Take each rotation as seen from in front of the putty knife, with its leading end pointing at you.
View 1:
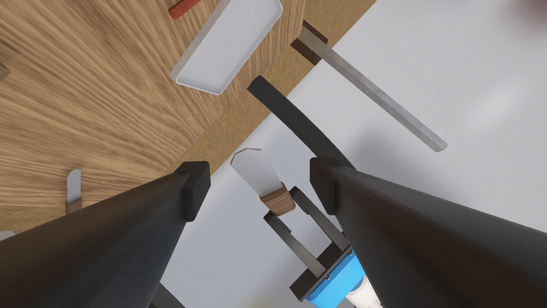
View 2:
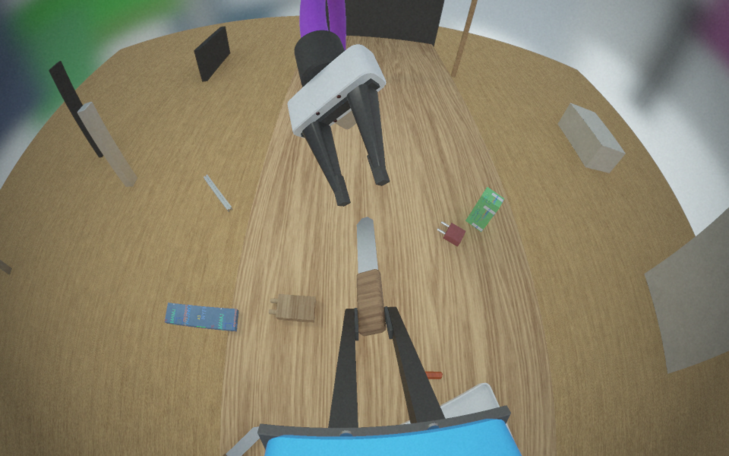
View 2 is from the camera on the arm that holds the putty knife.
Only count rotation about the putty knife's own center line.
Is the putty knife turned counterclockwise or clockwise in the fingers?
Clockwise
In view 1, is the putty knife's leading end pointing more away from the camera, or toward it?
Toward
